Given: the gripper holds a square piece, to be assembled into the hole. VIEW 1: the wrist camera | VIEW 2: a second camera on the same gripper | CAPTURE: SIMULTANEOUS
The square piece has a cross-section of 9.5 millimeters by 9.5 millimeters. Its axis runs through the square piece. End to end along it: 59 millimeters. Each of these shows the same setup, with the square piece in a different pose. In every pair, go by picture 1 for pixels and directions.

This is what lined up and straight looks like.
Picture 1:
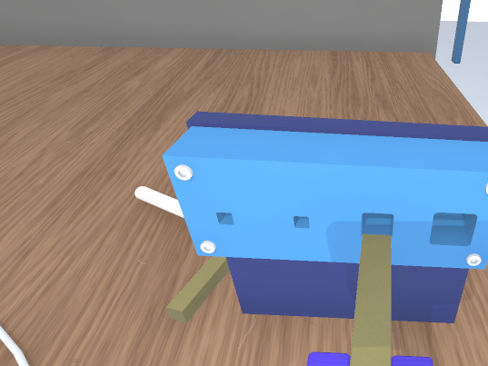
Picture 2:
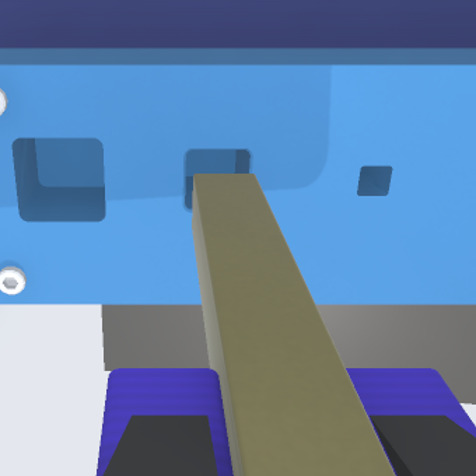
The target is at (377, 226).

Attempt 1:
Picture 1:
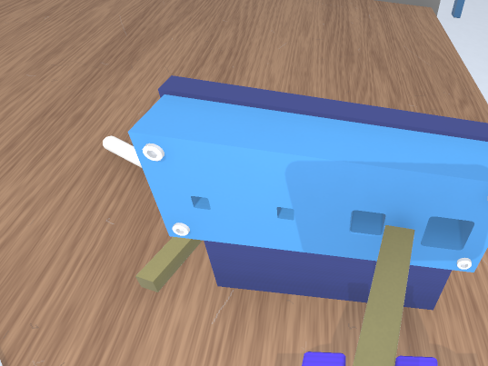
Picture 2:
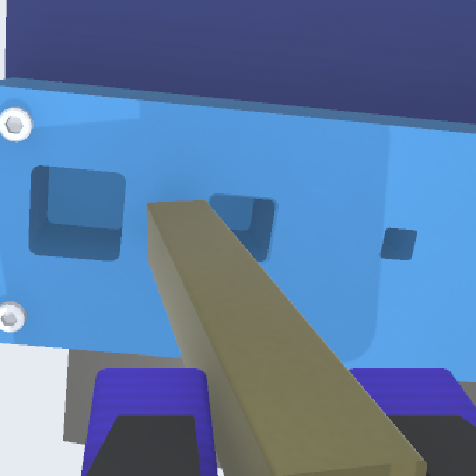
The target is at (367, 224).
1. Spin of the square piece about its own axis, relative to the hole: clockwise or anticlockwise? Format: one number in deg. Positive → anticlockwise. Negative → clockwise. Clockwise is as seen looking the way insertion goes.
5.8

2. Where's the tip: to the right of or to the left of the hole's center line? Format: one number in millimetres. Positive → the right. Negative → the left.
10.5

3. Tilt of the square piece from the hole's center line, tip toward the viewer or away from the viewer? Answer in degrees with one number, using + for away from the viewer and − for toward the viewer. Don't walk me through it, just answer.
0.9
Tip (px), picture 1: (398, 237)
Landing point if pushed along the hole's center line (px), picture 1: (399, 228)

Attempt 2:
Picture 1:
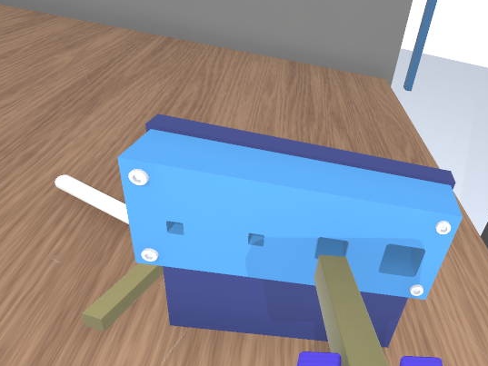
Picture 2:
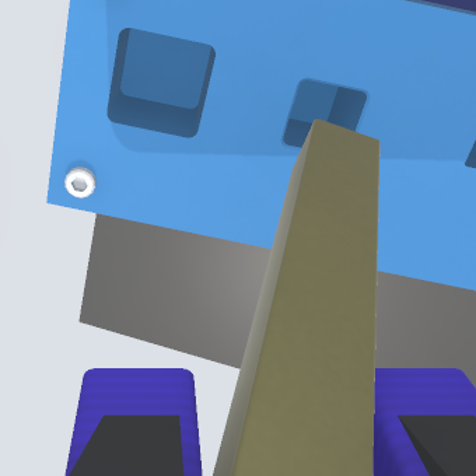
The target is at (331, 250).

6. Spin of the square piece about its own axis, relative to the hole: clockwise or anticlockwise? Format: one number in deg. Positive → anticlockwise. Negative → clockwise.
-3.6

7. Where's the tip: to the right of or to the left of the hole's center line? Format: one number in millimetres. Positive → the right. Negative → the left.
0.2

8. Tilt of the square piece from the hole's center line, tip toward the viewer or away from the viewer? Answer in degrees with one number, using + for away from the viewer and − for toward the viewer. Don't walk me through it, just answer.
10.8
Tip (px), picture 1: (330, 267)
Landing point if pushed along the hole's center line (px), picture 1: (332, 246)

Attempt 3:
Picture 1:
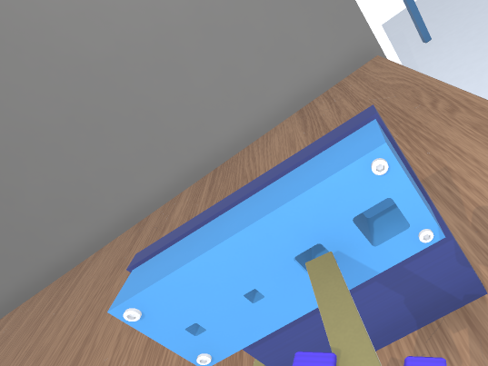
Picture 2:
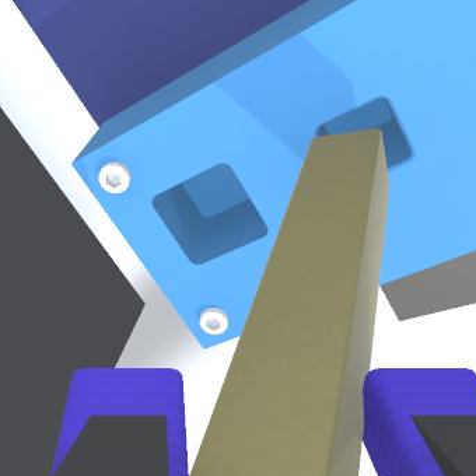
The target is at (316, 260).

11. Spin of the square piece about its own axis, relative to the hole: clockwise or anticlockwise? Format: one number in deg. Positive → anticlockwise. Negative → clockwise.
-15.2

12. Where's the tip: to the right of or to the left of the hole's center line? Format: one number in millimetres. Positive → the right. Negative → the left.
2.3

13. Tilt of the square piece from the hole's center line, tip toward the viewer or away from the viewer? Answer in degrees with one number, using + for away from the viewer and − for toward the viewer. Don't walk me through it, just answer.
5.9
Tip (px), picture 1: (323, 267)
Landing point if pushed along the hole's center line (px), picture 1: (322, 257)
